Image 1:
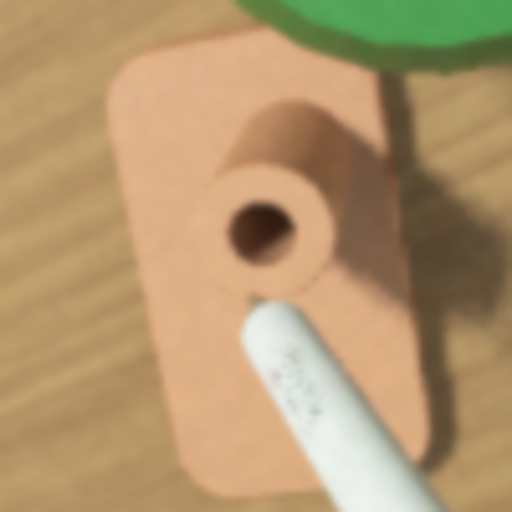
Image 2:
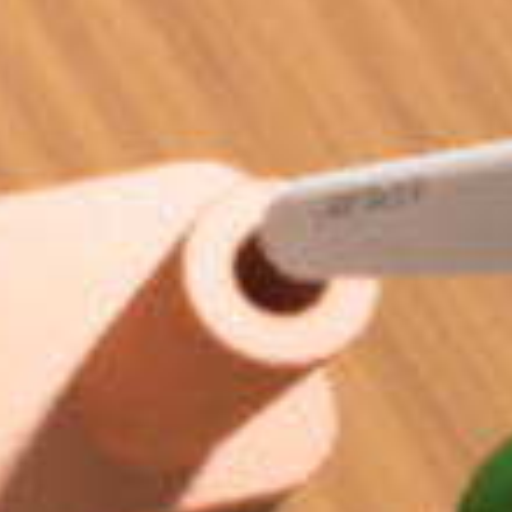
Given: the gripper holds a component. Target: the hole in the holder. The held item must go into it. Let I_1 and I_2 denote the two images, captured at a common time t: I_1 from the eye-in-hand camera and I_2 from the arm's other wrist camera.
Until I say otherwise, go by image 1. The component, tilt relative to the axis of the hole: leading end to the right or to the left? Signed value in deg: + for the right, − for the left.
-18

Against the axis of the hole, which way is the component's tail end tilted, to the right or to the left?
Right

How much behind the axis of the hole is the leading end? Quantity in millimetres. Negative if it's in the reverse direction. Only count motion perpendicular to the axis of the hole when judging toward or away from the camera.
6.0

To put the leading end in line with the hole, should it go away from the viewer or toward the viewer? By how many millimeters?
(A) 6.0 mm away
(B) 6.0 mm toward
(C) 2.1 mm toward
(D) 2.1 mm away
B
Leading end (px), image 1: (252, 296)
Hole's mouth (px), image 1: (262, 235)
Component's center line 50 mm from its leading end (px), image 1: (341, 431)
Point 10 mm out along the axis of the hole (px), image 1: (255, 253)
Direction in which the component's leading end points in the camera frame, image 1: [-0.09, -0.39, 0.92]
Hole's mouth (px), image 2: (281, 270)
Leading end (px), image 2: (256, 234)
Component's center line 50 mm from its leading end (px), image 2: (463, 213)
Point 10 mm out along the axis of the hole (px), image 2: (313, 238)
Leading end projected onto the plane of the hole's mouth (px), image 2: (223, 269)
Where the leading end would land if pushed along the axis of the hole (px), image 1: (260, 274)

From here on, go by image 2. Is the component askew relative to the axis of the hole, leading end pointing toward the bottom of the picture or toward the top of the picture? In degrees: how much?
Up, 19°

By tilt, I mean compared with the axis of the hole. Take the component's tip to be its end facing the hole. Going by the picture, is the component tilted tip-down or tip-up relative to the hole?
tip-up
